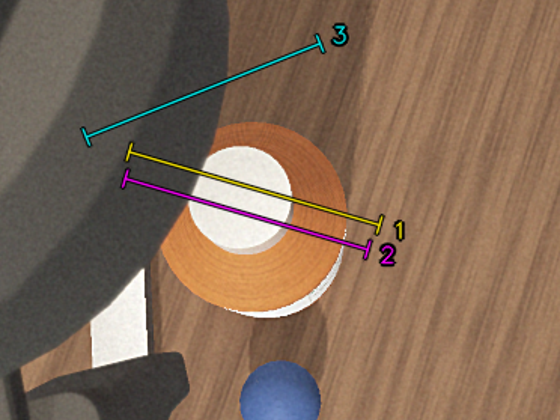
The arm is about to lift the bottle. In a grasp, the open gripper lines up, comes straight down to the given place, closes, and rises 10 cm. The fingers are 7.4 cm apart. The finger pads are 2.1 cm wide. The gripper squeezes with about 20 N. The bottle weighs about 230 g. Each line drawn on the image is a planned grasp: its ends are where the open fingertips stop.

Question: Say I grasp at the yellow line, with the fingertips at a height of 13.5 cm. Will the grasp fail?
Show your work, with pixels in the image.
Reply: Open fingertips: (129, 151) and (379, 225)
Way in: clear.
The fingers overlap it by 1.1 cm from their tips.
Width at the pads: 2.7 cm
Once gripped, the pads press on it head-on.
Weight: about 230 g
Center of mass: (260, 229), 0.5 cm horizontally from the middle of where it's gripped
The pads can hold that.
Answer: No.
